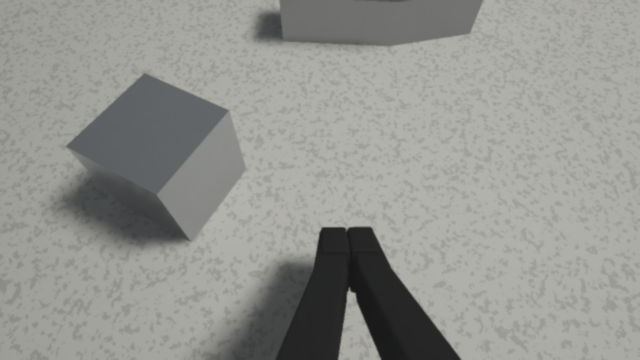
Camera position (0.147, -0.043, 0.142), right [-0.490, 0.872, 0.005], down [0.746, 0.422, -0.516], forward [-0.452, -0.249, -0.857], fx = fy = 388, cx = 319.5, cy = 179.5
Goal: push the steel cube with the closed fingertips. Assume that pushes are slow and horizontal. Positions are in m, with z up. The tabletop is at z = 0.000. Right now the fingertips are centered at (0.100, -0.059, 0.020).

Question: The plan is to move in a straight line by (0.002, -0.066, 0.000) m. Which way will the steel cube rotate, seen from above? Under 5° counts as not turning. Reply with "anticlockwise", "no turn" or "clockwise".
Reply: no turn

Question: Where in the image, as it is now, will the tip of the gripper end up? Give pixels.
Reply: (186, 167)

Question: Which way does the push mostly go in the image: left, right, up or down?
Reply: left

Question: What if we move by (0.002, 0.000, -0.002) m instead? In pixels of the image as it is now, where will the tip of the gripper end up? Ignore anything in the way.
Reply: (343, 253)

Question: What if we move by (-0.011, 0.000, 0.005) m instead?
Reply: (361, 215)

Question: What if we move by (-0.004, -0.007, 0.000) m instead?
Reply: (334, 227)

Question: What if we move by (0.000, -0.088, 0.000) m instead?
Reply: (146, 142)

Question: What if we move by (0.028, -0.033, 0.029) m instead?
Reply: (188, 235)

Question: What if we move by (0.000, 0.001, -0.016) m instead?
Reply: (345, 264)

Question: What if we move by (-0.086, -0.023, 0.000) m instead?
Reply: (389, 65)
